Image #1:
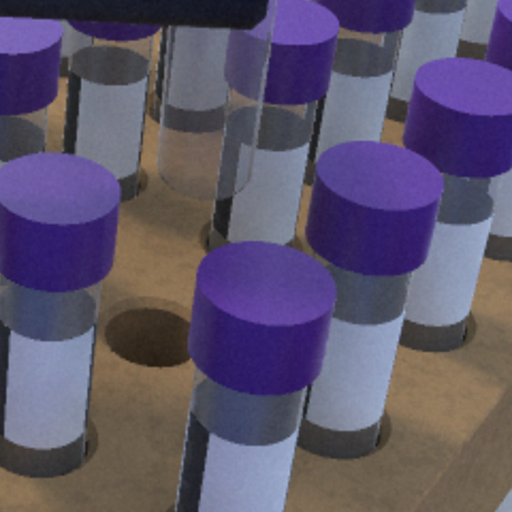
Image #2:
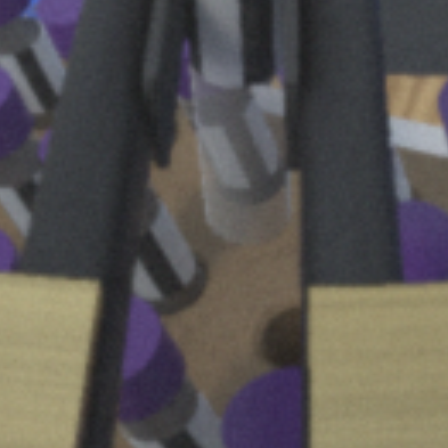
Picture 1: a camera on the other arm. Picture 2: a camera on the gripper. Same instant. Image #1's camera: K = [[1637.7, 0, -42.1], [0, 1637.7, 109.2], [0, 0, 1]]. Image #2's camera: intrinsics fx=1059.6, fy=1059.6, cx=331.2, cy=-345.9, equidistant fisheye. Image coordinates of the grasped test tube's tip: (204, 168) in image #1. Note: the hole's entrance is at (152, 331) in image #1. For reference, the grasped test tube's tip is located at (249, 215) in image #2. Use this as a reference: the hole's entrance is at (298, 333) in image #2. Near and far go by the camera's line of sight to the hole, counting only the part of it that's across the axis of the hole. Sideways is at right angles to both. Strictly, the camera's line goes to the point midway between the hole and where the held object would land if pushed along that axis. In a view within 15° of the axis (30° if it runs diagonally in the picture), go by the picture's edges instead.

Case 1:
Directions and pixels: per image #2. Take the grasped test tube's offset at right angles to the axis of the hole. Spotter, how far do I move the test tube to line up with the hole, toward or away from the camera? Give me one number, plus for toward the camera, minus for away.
+4.9 mm
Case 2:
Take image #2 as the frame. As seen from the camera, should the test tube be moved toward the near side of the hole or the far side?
near
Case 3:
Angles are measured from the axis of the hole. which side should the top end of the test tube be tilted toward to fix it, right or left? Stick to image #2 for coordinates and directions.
left
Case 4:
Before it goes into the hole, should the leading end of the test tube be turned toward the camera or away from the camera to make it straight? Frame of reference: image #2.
toward
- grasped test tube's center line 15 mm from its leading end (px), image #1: (211, 106)
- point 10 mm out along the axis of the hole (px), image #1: (158, 287)
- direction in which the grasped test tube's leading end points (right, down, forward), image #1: [0.03, 0.70, 0.72]
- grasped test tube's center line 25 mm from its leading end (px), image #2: (243, 130)
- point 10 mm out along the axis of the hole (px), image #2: (285, 309)
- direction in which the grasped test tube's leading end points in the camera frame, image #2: [-0.01, 0.92, 0.38]
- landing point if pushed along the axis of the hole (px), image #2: (299, 313)
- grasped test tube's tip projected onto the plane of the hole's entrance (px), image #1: (182, 334)
